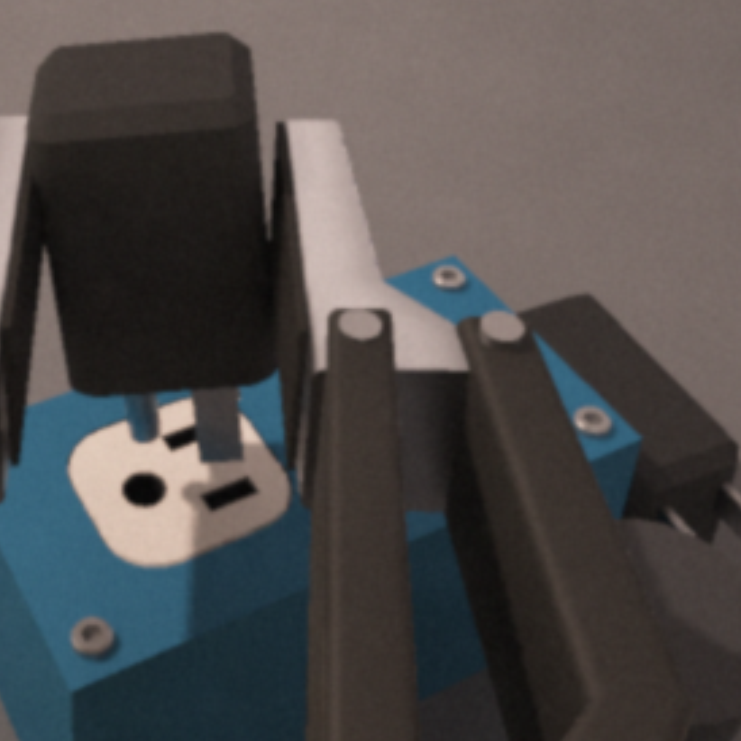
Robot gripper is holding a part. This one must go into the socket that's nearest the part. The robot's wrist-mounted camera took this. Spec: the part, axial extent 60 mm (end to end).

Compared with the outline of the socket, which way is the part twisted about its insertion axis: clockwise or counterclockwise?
It's twisted clockwise.
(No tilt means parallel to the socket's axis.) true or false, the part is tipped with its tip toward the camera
true
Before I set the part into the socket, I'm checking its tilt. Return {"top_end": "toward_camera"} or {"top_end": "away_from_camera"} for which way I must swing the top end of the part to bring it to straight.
{"top_end": "toward_camera"}
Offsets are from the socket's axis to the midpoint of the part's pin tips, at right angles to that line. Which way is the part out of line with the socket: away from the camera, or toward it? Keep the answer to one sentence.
It is out of line toward the camera.
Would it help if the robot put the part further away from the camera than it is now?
Yes
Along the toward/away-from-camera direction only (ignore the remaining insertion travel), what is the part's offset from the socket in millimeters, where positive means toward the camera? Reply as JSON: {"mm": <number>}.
{"mm": 1.2}
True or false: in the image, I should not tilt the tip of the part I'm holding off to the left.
False
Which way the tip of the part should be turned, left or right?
It should be turned to the left.
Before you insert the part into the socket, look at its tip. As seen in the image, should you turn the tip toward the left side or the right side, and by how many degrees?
The left side, 7 degrees
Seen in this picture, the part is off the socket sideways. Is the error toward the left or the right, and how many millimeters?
Toward the right, 0.8 mm
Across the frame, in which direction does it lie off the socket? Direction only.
right
